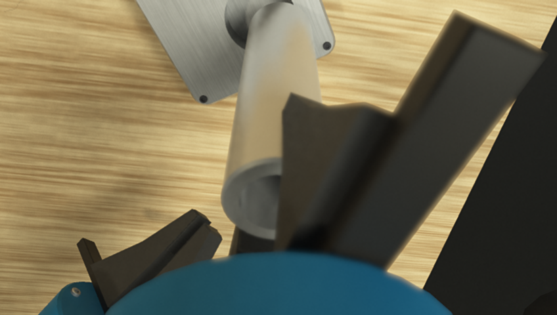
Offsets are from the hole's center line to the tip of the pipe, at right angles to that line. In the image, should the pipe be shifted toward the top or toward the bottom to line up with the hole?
Toward the top
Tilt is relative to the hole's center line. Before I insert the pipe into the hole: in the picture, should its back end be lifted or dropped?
Lifted
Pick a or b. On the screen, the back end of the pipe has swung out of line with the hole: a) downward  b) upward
a
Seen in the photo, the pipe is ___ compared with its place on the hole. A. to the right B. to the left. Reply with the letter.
A
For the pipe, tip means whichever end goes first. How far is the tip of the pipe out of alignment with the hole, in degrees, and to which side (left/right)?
2.4 degrees, right
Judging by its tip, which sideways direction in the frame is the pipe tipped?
Right
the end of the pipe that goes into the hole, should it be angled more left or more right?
left
